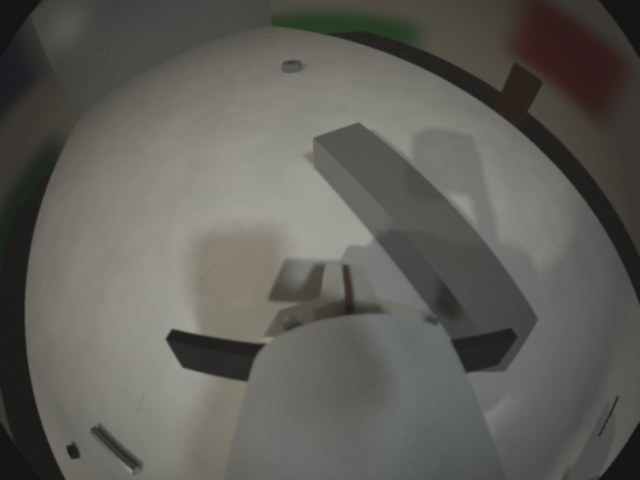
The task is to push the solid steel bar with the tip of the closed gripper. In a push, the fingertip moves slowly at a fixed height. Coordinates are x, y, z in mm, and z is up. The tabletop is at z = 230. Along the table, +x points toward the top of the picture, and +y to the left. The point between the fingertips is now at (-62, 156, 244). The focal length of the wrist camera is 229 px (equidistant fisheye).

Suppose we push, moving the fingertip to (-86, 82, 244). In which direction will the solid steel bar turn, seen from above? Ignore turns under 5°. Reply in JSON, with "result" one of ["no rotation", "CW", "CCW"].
{"result": "CCW"}

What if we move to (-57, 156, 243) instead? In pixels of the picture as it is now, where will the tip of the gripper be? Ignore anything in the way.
(343, 268)

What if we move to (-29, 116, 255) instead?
(416, 211)
